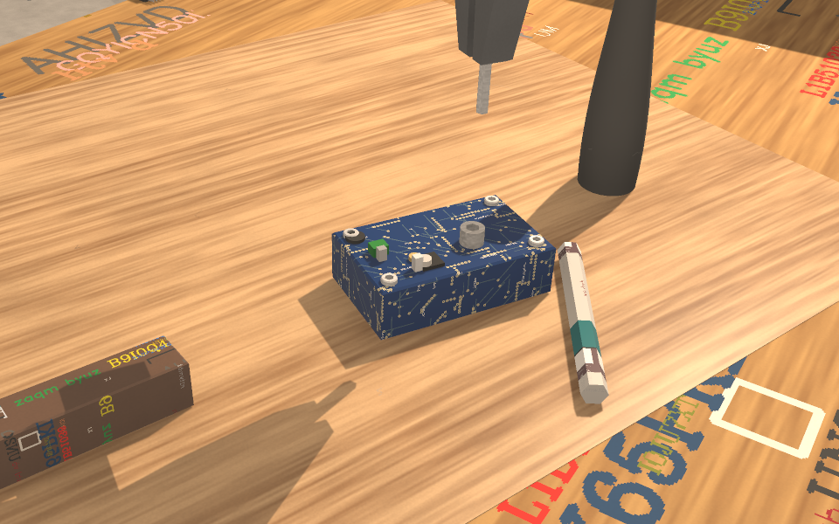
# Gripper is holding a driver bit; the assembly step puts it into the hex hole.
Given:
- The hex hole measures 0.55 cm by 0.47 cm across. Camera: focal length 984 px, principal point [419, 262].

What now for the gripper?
It's lined up and straight, so guide it straight in.
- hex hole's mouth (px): [472, 227]
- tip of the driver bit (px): [481, 112]
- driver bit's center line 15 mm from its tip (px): [485, 71]
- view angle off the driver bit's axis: 65°
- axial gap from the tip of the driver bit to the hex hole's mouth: 46.9 mm
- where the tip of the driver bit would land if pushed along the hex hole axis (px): [472, 227]
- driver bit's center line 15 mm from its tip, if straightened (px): [485, 71]
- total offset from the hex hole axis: 0.1 mm
